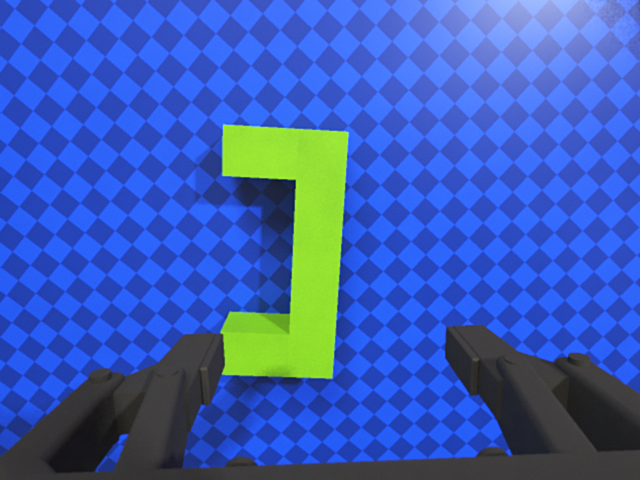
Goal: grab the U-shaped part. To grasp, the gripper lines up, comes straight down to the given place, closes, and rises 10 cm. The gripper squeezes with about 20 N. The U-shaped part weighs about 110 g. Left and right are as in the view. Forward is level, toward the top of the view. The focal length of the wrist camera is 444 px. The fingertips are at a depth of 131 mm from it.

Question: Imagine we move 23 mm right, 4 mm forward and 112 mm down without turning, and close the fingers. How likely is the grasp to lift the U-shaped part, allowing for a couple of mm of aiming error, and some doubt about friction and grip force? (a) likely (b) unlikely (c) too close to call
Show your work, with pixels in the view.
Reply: Open fingertips: [305, 250] and [424, 247]
Their height above the table: 4 mm
Way in: a finger hits the U-shaped part at [302, 270].
Answer: b

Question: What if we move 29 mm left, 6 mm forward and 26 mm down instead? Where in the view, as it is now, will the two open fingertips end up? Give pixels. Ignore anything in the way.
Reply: [153, 302] and [340, 296]

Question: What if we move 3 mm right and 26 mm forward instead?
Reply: [233, 263] and [461, 257]

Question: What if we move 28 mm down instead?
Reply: [238, 314] and [420, 309]

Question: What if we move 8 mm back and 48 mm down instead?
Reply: [246, 316] and [407, 311]

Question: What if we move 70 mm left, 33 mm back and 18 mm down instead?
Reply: [32, 418] and [222, 411]

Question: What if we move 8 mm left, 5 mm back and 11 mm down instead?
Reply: [206, 349] and [408, 342]

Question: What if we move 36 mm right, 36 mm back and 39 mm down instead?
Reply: [337, 389] and [499, 383]
